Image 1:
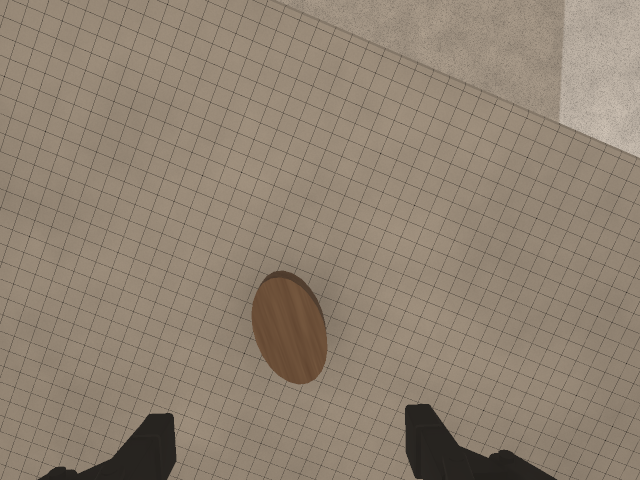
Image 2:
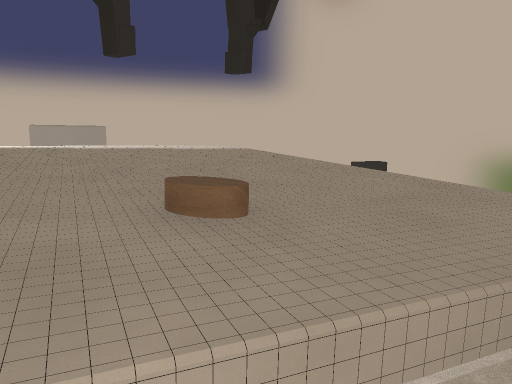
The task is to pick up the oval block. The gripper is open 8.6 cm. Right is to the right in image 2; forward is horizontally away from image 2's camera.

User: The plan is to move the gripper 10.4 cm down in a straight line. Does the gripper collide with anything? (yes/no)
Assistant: yes
